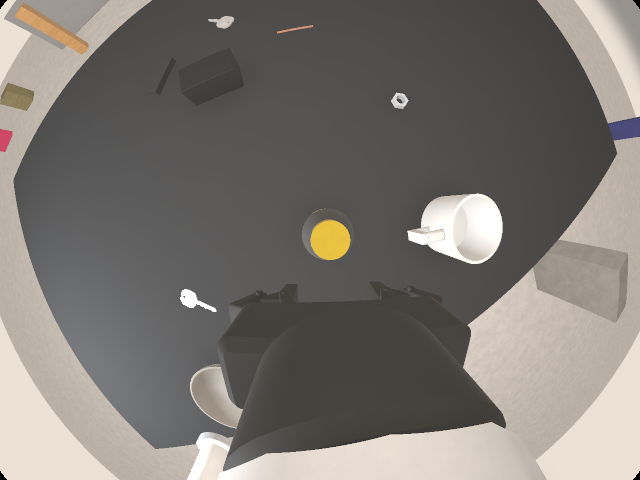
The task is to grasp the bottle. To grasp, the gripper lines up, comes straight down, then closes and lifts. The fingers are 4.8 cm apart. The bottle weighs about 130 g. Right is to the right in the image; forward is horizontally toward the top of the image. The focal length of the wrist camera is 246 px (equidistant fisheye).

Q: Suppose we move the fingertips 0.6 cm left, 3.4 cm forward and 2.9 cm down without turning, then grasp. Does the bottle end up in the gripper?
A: Yes

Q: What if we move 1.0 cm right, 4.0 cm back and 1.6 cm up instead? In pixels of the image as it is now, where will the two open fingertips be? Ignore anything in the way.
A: [312, 357] and [382, 353]

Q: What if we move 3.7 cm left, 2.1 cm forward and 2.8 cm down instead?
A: [252, 255] and [313, 254]

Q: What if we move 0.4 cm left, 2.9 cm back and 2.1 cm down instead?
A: [295, 319] and [356, 317]

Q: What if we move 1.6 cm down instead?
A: [299, 287] and [364, 285]
